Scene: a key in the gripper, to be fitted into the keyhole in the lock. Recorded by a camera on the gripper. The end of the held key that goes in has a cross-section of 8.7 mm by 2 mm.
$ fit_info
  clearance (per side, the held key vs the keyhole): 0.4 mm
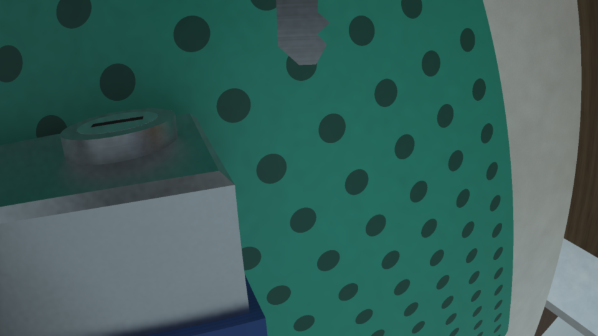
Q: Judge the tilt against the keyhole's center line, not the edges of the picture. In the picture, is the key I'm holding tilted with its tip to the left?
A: No

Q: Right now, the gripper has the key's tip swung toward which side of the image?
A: Right

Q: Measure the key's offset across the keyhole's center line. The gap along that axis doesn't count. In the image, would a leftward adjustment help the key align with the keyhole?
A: Yes
